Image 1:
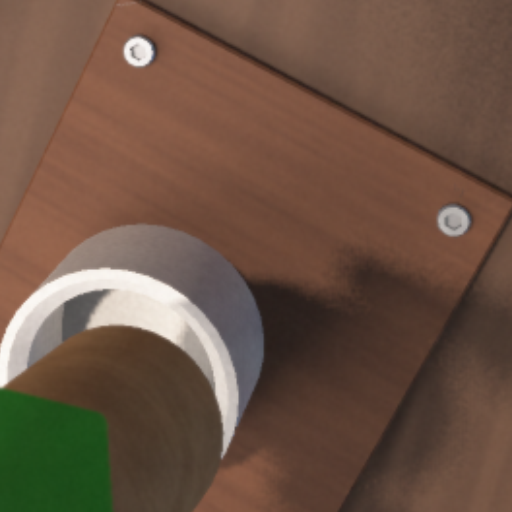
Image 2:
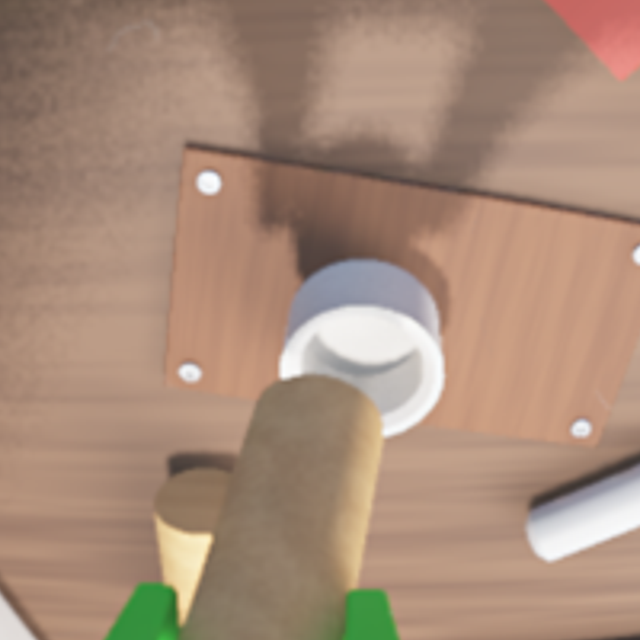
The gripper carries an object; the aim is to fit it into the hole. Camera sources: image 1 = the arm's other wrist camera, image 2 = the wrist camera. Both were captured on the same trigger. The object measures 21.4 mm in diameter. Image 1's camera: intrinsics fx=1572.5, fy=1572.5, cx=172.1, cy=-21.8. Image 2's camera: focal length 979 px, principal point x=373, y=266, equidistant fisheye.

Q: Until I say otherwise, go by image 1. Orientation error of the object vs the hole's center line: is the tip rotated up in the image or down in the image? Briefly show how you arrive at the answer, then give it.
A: Tip at x=122, y=427
10 mm back along its center line: x=92, y=458
If it were straight, that would be at x=95, y=472
The difference has a component of 13.5 px up in the image
At about 9.64 px/mm, that's 13.5 / 9.64 = 1.4 mm
Its rear end leans asin(1.4 / 10) = 8° that way, so its tip points down in the image
=> Down

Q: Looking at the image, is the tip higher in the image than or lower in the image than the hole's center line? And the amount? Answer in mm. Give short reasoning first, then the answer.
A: Tip at x=122, y=427, hole at x=115, y=388
Gap along the axis ≈ 20.1 mm
Pushed straight in, it lands at x=168, y=352
Its miss has a component of 41.5 px up in the image
Scale that way ≈ 8.14 px/mm
Offset = 41.5 / 8.14 = 5.1 mm
=> 5.1 mm higher

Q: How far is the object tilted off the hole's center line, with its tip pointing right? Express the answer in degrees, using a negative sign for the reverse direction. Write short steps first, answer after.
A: Tip at x=122, y=427
10 mm back along its center line: x=92, y=458
If it were straight, that would be at x=95, y=472
The difference has a component of 3.6 px left
At about 9.96 px/mm, that's 3.6 / 9.96 = 0.4 mm
Its rear end leans asin(0.4 / 10) = 2° that way, so its tip points right
=> 2

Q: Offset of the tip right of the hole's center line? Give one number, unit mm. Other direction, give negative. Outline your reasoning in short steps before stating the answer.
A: Tip at x=122, y=427, hole at x=115, y=388
Gap along the axis ≈ 20.1 mm
Pushed straight in, it lands at x=168, y=352
Its miss has a component of 53.4 px right
Scale that way ≈ 8.37 px/mm
Offset = 53.4 / 8.37 = 6.4 mm
=> 6.4

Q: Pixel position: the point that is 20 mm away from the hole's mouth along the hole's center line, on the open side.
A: x=64, y=467

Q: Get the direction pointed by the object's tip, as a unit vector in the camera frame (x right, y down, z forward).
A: [0.27, -0.02, 0.96]

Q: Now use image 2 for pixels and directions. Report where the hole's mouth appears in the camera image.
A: x=361, y=375

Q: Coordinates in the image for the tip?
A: x=318, y=423

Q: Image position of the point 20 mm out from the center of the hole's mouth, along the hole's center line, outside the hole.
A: x=359, y=446

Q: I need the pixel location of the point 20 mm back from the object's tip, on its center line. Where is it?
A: x=295, y=514

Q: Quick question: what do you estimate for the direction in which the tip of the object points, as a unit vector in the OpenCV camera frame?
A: [0.13, -0.55, 0.82]

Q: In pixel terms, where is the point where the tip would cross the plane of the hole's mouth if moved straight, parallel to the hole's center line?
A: x=324, y=353
